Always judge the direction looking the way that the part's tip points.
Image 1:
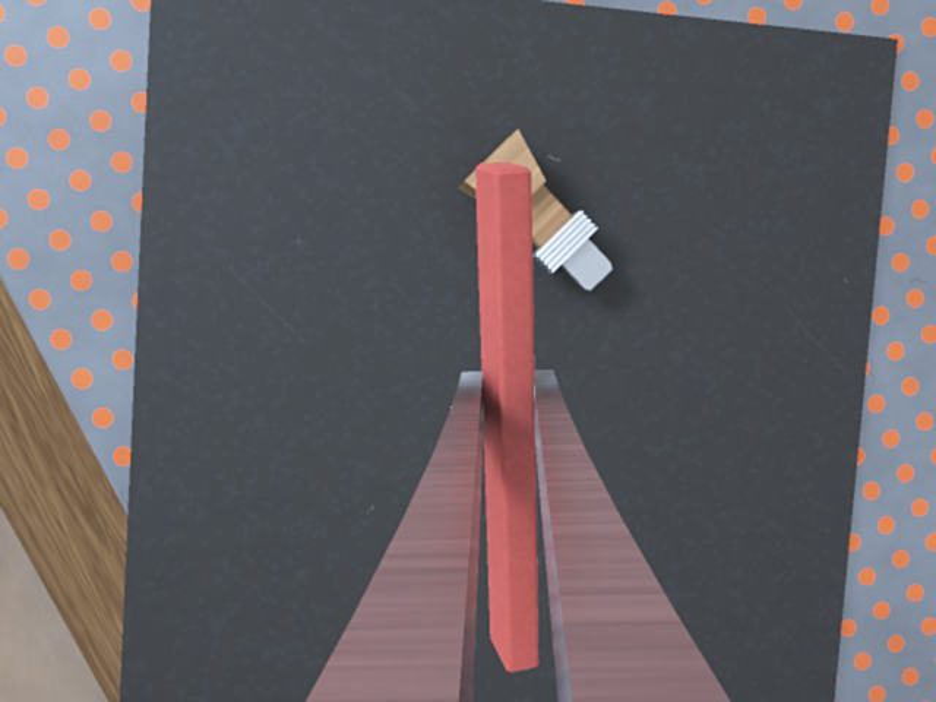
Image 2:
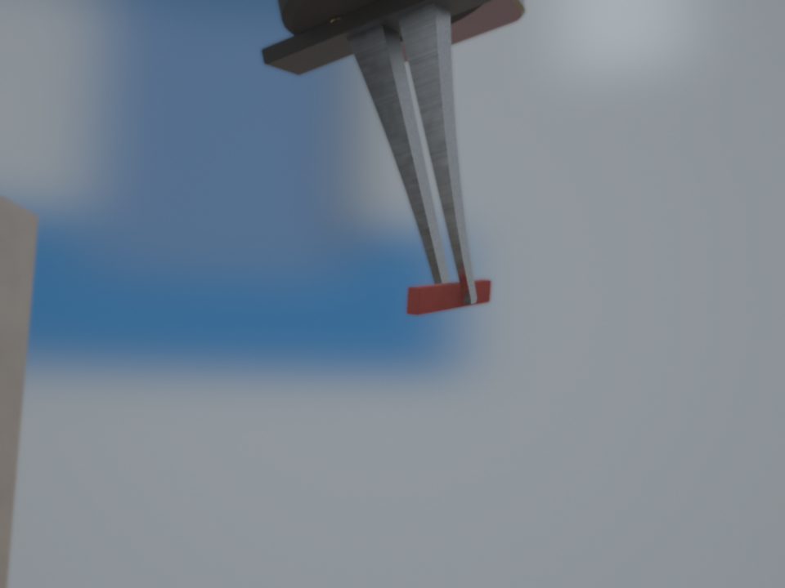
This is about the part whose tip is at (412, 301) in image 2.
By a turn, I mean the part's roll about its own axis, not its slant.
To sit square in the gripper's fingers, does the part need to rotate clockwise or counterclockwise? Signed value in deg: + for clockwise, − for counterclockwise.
17.3
